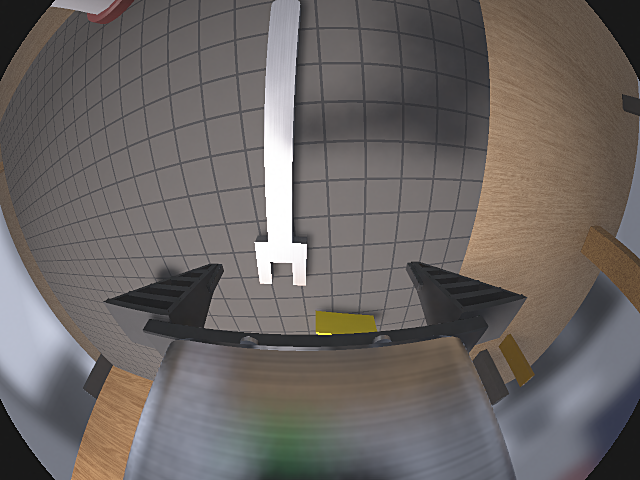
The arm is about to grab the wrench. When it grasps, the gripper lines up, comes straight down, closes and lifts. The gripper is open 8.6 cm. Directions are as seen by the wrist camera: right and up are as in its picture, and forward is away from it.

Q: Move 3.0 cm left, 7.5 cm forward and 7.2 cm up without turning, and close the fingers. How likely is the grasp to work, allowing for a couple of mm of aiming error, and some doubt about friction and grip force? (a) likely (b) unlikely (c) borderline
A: a
